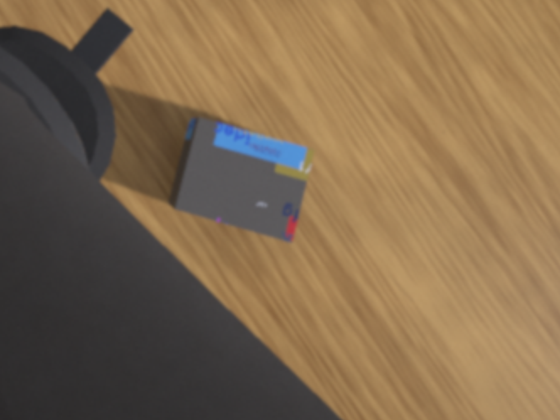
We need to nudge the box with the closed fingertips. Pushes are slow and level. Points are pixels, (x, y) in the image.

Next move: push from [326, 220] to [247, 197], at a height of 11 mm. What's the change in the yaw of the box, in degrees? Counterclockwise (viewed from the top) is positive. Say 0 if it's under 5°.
-22
